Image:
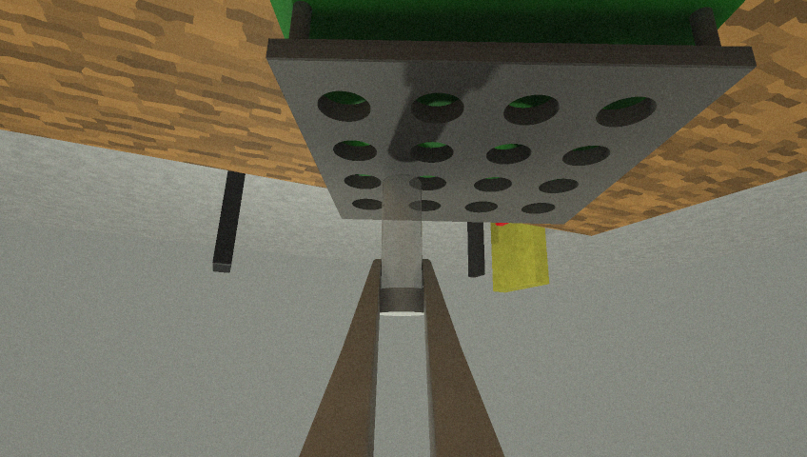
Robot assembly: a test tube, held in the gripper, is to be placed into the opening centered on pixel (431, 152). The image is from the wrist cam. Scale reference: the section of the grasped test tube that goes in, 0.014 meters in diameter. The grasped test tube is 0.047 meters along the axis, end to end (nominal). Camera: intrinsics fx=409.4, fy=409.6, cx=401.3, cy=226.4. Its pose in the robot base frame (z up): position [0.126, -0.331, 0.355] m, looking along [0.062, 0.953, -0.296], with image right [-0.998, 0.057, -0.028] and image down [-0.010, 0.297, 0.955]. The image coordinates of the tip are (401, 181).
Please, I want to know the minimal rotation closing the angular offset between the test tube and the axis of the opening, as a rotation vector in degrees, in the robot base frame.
[1, 2, 0]

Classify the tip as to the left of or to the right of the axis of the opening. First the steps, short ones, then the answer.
Tip at (401, 181), opening at (431, 152)
Gap along the axis ≈ 6.6 mm
Pushed straight in, it lands at (402, 164)
Its miss has a component of 29.0 px left
Scale that way ≈ 2.81 px/mm
Offset = 29.0 / 2.81 = 10.3 mm
Answer: Left

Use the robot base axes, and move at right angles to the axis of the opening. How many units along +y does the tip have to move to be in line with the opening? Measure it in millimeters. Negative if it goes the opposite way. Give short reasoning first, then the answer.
Move right ≈ 10.3 mm, along [-1.00, 0.03, 0.00]
Move to the far side ≈ -9.3 mm, along [0.03, 1.00, 0.00]
y: 10.3 × 0.03 + -9.3 × 1.0 = -9.0 mm
Answer: -9.0

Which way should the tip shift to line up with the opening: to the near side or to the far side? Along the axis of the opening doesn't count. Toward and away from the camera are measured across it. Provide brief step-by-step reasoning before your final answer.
Tip at (401, 181), opening at (431, 152)
Gap along the axis ≈ 6.6 mm
Pushed straight in, it lands at (402, 164)
Its miss has a component of 11.9 px to the far side
Scale that way ≈ 1.28 px/mm
Offset = 11.9 / 1.28 = 9.3 mm
Answer: Near side

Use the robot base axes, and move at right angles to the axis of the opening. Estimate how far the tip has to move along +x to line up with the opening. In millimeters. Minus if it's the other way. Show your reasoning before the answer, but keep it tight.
Move right ≈ 10.3 mm, along [-1.00, 0.03, 0.00]
Move to the far side ≈ -9.3 mm, along [0.03, 1.00, 0.00]
x: 10.3 × -1.0 + -9.3 × 0.03 = -10.6 mm
Answer: -10.6

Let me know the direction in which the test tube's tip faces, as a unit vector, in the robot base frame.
[0.03, -0.01, -1.00]

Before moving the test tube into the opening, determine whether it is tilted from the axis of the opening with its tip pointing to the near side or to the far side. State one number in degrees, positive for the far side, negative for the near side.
-1

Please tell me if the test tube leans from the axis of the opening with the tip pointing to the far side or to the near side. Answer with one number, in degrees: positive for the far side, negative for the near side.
-1

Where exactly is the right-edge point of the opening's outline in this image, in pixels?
(453, 153)

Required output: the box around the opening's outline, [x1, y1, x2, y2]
[409, 142, 453, 162]

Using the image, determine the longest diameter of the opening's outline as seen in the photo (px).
44 px

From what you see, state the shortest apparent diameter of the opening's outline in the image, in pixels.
20 px

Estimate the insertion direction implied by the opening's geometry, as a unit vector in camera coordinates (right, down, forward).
[0.03, -0.95, 0.30]

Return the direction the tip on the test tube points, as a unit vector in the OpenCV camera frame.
[0.00, -0.96, 0.29]

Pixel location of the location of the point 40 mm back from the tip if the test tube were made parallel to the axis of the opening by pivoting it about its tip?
(398, 291)
